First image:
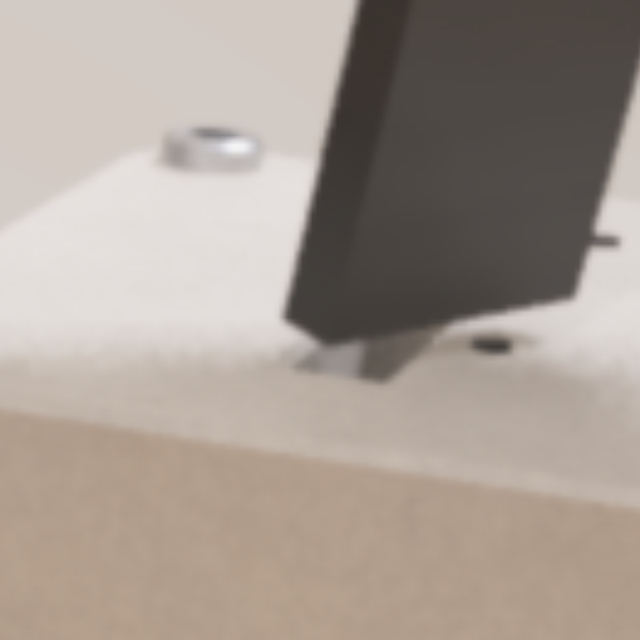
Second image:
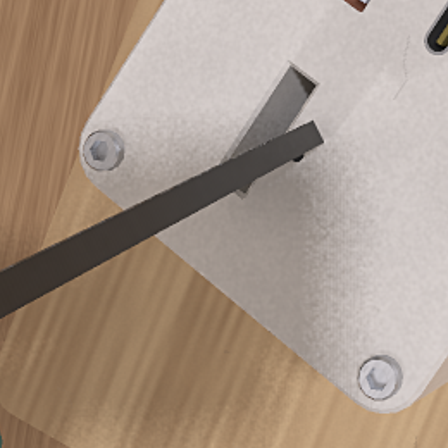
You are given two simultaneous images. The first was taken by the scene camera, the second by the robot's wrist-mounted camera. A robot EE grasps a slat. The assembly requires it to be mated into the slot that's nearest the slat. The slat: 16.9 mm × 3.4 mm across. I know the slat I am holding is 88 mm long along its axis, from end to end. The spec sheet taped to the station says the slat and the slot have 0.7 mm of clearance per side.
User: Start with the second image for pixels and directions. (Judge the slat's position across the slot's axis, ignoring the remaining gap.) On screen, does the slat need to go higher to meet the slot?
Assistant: Yes

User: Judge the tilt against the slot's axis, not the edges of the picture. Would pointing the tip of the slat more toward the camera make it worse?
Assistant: No

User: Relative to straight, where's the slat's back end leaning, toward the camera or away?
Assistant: It's leaning toward the camera.

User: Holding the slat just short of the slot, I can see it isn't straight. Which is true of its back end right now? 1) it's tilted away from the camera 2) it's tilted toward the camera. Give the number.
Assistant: 2

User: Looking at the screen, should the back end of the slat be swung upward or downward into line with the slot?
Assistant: upward

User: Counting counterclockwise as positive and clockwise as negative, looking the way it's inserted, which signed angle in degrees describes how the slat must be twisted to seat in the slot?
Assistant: 31.4°

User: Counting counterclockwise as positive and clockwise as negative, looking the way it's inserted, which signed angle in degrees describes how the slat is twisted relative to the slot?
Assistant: -31.4°

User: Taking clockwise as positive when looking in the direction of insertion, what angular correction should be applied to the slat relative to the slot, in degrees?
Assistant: -31.4°

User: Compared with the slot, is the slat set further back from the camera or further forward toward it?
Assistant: Further forward

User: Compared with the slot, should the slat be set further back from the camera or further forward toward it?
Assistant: Further back
